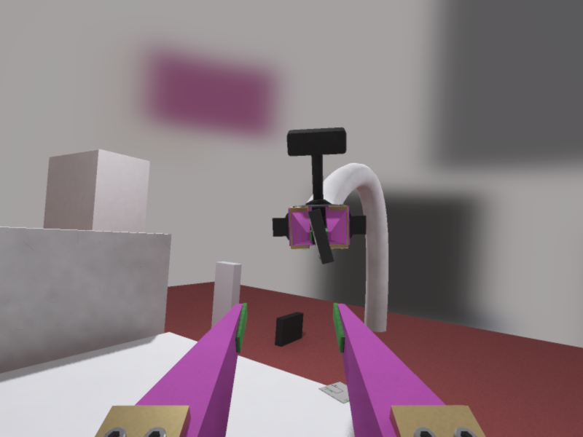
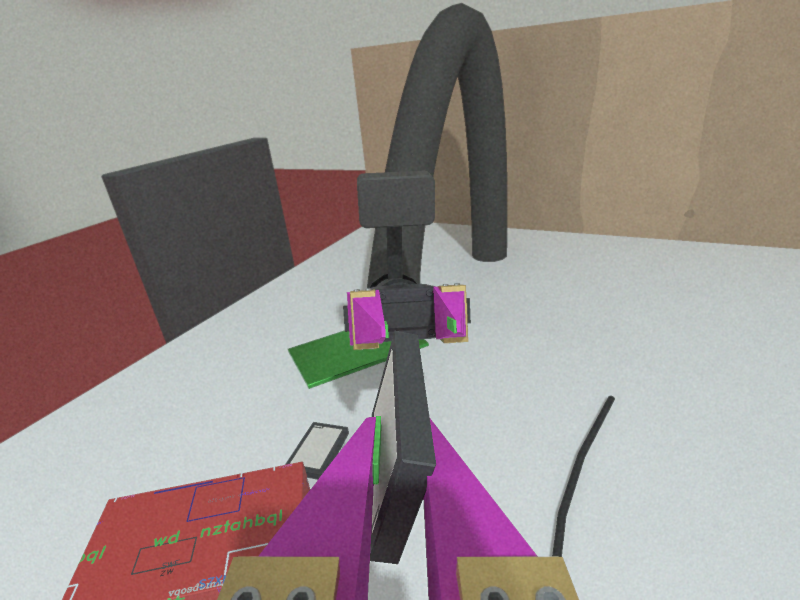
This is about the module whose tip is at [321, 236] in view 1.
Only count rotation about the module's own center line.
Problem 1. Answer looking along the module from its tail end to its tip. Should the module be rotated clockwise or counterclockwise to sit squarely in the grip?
Counterclockwise
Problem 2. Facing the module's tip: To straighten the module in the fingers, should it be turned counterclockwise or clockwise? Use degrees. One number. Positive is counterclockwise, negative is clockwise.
-14
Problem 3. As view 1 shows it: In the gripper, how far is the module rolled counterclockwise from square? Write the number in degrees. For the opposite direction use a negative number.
14
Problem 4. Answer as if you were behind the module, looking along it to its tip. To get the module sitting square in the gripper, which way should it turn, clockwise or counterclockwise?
Counterclockwise
